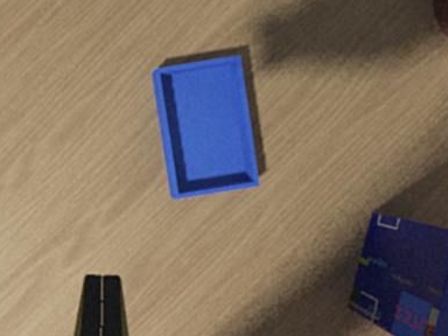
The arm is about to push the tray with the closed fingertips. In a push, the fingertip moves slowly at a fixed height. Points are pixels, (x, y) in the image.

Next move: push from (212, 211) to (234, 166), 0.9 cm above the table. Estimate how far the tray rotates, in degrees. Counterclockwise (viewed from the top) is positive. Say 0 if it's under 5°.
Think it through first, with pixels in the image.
In the image, it goes mostly up.
The center of mass is at (203, 128).
The push's line passes right of the center of mass.
Pushing up, right of the center of mass, turns it counterclockwise.
Answer: 16
